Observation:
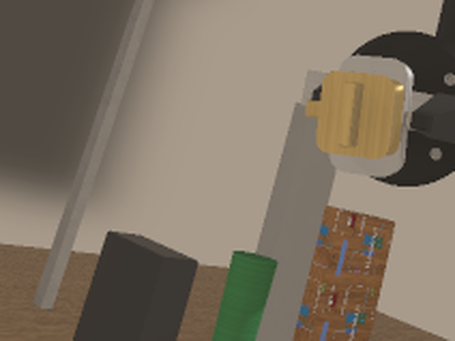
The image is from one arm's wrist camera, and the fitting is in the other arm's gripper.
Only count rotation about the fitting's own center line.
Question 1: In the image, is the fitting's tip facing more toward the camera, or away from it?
Toward
